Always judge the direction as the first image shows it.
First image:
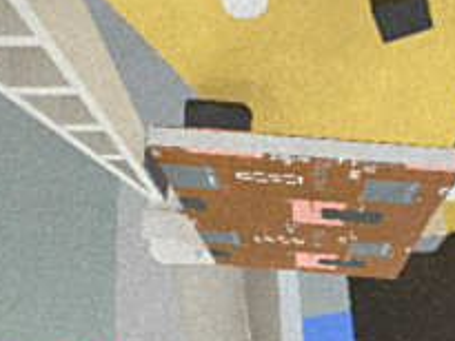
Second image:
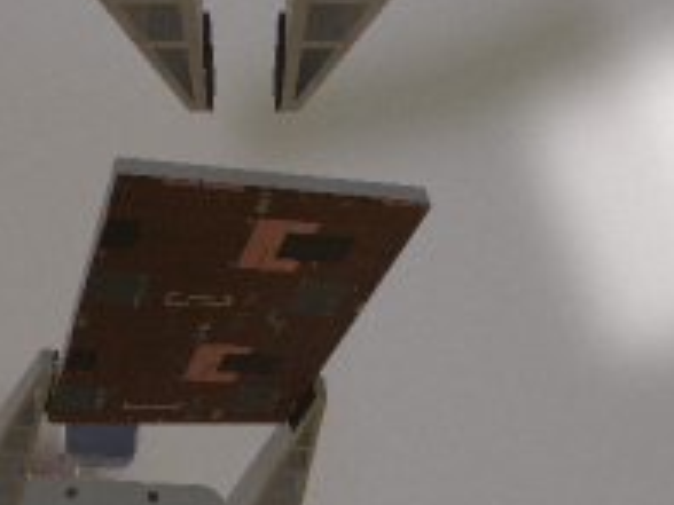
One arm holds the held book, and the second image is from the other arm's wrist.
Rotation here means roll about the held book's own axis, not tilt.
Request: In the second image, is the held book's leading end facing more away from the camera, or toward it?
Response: toward
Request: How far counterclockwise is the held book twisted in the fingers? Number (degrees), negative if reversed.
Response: -5
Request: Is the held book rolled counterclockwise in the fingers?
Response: no
